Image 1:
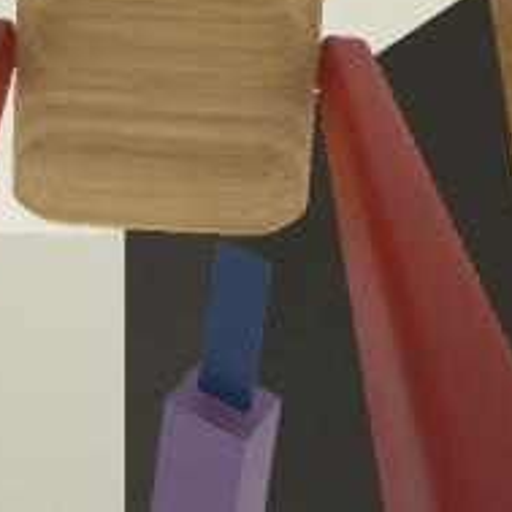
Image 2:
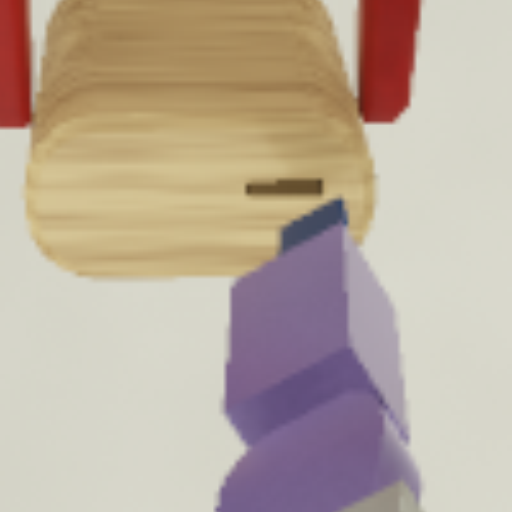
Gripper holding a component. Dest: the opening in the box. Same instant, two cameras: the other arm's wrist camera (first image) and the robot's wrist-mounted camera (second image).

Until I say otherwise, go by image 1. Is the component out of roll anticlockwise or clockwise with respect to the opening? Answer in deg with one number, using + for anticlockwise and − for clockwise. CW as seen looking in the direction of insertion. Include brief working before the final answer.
Across its tip, its midline runs from [217, 241] to [270, 265]
Matched to the opening, that would run from [214, 250] to [273, 256]
So it's rolled about 30° anticlockwise
Answer: 30

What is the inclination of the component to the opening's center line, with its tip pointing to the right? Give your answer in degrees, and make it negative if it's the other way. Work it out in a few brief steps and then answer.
Tip at [243, 253]
20 mm back along its center line: [219, 431]
If it were straight, that would be at [231, 430]
The difference has a component of 12.4 px to the left
At about 9.91 px/mm, that's 12.4 / 9.91 = 1.3 mm
Its tail end leans asin(1.3 / 20) = 4° that way, so its tip points to the right
Answer: 4

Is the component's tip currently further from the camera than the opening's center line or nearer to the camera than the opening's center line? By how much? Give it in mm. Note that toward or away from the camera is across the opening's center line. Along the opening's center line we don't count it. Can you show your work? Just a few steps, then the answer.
Image 1: tip at [243, 253], opening at [229, 203]
Image 2: tip at [312, 217], opening at [285, 188]
Let g be the gap along the axis, d the offset away from image 1's camera, and s the offset to the right in image 1
s ≈ 1.7 mm
In image 1 it looks 4.4 mm out along the axis: 0.85 g - 0.52 d = 4.4
In image 2 it looks 2.6 mm out along the axis: 0.35 g + 0.93 d + 0.08 s = 2.6
Solving: g = 5.5 mm, d = 0.6 mm
Answer: 0.6 mm further

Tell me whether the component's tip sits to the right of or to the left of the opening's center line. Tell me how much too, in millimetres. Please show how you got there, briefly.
Tip at [243, 253], opening at [229, 203]
Gap along the axis ≈ 5.5 mm
Pushed straight in, it lands at [247, 202]
Its miss has a component of 17.9 px to the right
Scale that way ≈ 10.35 px/mm
Offset = 17.9 / 10.35 = 1.7 mm
Answer: 1.7 mm right

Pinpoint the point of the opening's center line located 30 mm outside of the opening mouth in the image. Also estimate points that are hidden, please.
[211, 470]

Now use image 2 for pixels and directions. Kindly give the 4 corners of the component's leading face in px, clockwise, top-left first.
[276, 229], [341, 194], [347, 204], [283, 239]

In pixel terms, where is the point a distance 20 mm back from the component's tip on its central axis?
[314, 315]

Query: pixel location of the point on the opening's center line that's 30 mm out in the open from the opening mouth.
[312, 341]

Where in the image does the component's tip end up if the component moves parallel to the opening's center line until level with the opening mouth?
[307, 192]

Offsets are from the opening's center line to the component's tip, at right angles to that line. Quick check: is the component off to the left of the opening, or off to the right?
It's off to the right.

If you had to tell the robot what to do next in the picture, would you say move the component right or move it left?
I'd say move it left.
